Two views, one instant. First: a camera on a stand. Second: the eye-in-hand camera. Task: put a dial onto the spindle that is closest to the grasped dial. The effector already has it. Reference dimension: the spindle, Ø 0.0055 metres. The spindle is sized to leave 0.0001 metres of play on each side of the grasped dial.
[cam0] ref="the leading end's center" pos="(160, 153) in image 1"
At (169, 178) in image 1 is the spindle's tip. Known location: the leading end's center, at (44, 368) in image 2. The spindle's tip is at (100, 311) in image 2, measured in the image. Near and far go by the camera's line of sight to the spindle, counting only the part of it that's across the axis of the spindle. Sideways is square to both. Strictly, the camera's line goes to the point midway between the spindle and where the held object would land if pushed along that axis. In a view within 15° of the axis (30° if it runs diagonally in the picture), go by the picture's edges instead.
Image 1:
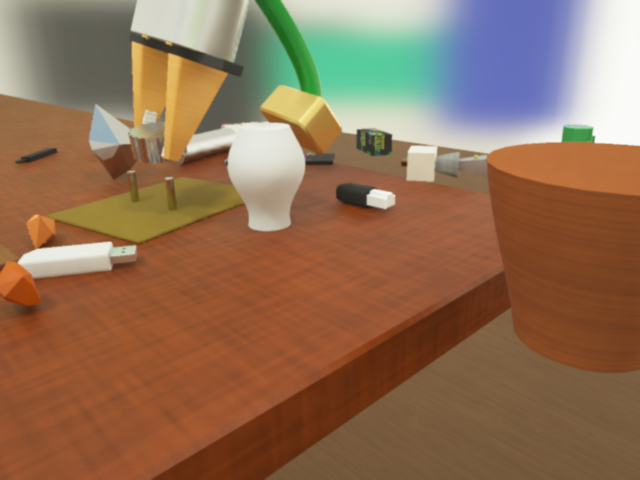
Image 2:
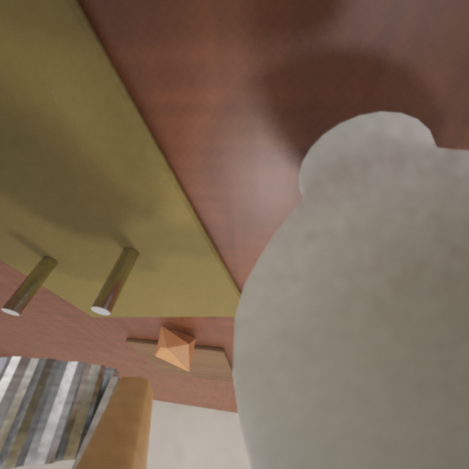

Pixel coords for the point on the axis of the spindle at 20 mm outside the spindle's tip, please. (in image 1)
(165, 148)
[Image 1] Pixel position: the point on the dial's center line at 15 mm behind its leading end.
(156, 131)
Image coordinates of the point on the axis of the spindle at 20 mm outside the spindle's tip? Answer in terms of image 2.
(58, 392)
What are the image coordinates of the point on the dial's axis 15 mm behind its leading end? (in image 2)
(13, 447)
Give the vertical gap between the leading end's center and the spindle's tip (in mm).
15.6 mm
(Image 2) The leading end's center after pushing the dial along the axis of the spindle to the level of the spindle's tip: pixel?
(78, 309)
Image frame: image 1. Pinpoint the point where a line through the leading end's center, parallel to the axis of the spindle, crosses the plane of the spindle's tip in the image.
(163, 176)
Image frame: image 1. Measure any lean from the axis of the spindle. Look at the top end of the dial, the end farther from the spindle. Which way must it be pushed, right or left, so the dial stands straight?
Right
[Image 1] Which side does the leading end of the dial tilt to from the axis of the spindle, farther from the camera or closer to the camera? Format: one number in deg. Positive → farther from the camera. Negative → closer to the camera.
9
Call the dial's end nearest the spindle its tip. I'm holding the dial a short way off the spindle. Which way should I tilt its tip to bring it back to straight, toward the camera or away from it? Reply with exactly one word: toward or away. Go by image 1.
toward
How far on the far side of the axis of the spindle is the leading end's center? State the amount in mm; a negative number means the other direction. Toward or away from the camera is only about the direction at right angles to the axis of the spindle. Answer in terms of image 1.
6.2
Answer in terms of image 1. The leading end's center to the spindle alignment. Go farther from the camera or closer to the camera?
Closer
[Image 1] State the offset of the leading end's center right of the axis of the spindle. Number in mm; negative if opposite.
-3.3
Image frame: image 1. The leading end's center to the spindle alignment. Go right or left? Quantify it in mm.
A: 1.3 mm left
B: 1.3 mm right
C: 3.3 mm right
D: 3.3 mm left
C
